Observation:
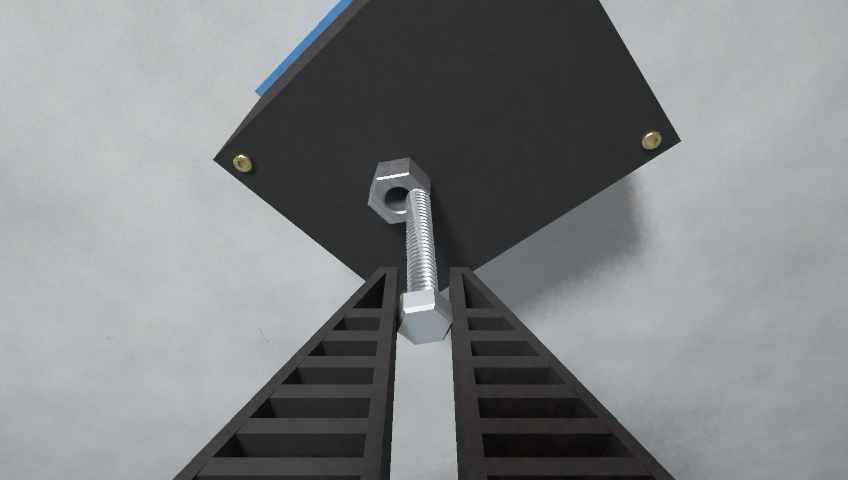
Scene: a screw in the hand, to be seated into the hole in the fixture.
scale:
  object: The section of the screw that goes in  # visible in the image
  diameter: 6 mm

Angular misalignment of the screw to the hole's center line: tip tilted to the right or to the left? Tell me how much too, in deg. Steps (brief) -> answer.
Tip at (418, 198)
30 mm back along its center line: (422, 280)
If it were straight, that would be at (416, 280)
The difference has a component of 5.6 px to the right
At about 5.18 px/mm, that's 5.6 / 5.18 = 1.1 mm
Its tail end leans asin(1.1 / 30) = 2° that way, so its tip points to the left
Answer: left, 2°
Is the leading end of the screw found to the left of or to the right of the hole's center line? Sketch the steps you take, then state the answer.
Tip at (418, 198), hole at (398, 200)
Gap along the axis ≈ 0.2 mm
Pushed straight in, it lands at (418, 197)
Its miss has a component of 19.2 px to the right
Scale that way ≈ 4.09 px/mm
Offset = 19.2 / 4.09 = 4.7 mm
Answer: right
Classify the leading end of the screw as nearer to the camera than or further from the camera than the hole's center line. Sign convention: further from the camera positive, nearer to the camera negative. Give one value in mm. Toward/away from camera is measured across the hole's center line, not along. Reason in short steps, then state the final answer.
Tip at (418, 198), hole at (398, 200)
Gap along the axis ≈ 0.2 mm
Pushed straight in, it lands at (418, 197)
Its miss has a component of 3.7 px nearer to the camera
Scale that way ≈ 3.48 px/mm
Offset = 3.7 / 3.48 = 1.1 mm
Answer: -1.1
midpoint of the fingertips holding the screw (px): (424, 280)
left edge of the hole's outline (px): (384, 199)
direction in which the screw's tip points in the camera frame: [-0.04, -0.60, 0.80]
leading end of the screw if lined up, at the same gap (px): (398, 200)
